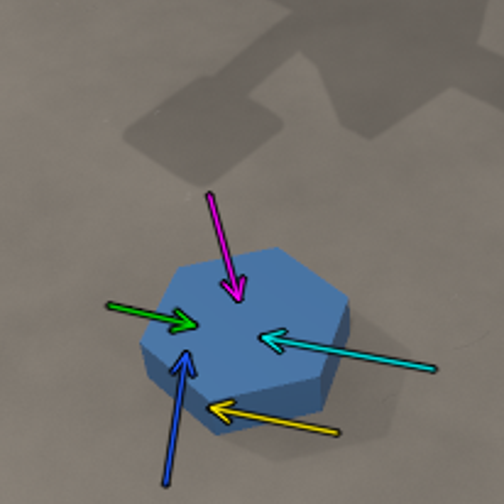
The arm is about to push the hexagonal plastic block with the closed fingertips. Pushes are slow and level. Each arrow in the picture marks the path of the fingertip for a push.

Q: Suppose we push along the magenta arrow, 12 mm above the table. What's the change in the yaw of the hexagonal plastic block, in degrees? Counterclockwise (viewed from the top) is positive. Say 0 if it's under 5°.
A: 0
